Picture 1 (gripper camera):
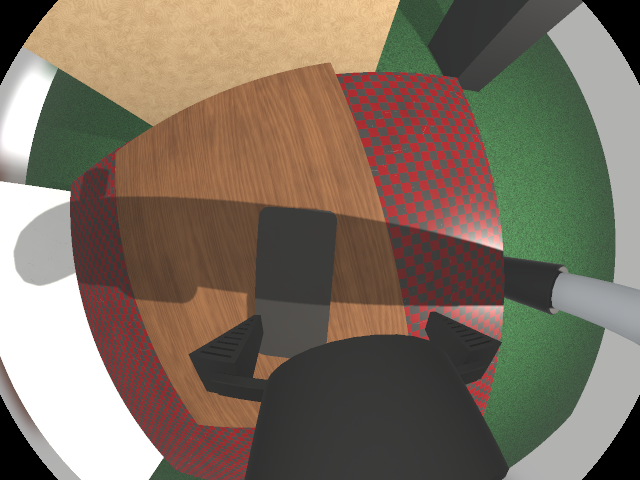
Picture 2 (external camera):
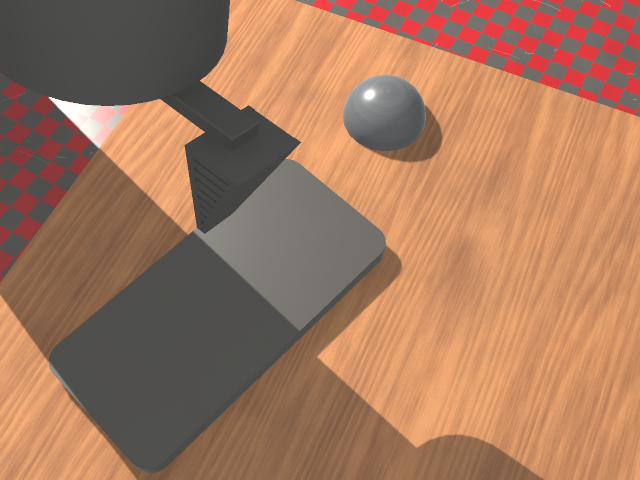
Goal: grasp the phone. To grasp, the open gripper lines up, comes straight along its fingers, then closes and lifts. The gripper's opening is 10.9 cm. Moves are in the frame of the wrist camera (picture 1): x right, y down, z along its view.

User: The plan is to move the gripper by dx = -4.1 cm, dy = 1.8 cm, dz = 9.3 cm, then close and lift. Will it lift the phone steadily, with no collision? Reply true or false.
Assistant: true
